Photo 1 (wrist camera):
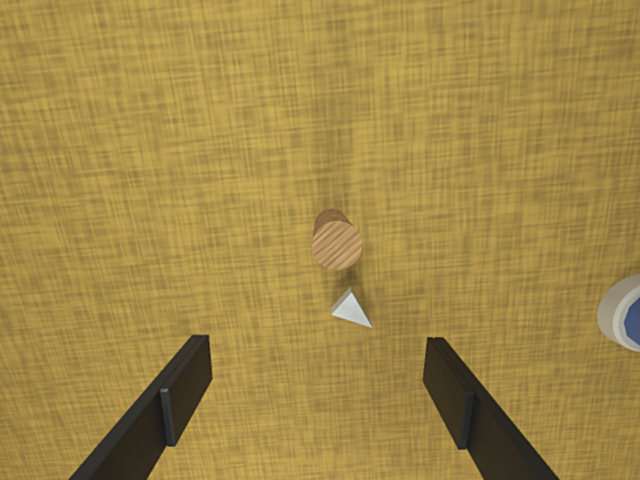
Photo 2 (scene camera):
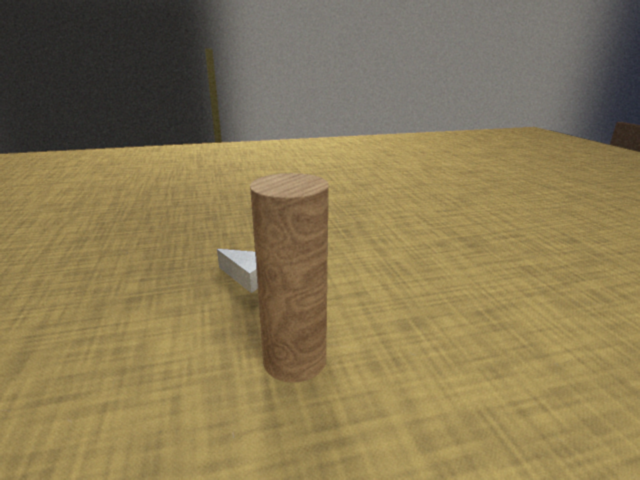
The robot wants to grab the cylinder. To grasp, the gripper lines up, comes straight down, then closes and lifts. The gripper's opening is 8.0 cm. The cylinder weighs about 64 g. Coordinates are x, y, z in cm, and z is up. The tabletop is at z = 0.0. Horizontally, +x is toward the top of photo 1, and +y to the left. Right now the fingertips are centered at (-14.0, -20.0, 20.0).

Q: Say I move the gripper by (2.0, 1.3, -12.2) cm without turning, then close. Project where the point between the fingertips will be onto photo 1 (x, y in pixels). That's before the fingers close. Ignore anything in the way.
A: (303, 240)

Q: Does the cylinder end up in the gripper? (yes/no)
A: no

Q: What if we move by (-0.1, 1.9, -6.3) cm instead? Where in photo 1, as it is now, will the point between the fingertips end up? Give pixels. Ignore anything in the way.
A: (287, 292)

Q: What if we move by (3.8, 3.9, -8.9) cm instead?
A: (261, 223)
